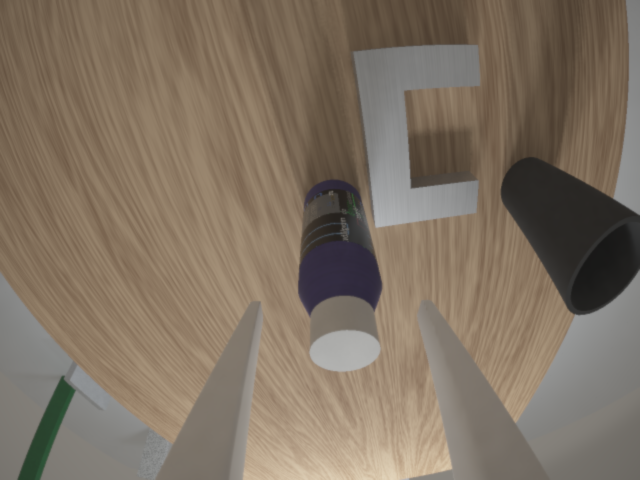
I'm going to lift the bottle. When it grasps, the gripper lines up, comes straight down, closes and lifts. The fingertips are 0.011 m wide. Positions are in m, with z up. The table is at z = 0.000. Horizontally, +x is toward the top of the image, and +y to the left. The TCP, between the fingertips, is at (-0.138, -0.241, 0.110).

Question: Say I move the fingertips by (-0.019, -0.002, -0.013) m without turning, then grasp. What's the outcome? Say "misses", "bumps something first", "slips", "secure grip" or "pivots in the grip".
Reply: secure grip

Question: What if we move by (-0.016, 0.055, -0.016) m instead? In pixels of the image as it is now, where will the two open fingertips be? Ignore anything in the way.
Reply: (163, 303) and (287, 309)

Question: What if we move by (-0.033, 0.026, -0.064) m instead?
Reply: (240, 270) and (342, 271)
